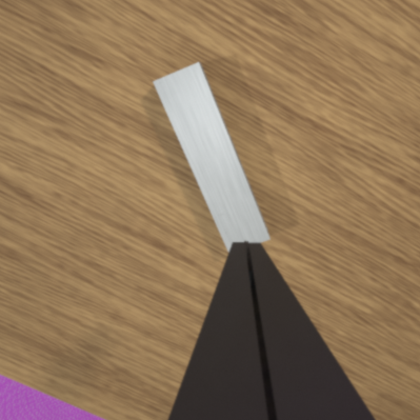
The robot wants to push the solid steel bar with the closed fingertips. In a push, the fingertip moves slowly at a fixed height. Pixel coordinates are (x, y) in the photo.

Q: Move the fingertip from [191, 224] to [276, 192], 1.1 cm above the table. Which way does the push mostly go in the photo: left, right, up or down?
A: right

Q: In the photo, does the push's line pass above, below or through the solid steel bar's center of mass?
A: Below it

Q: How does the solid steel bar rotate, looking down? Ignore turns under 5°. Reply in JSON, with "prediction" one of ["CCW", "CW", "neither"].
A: {"prediction": "CCW"}
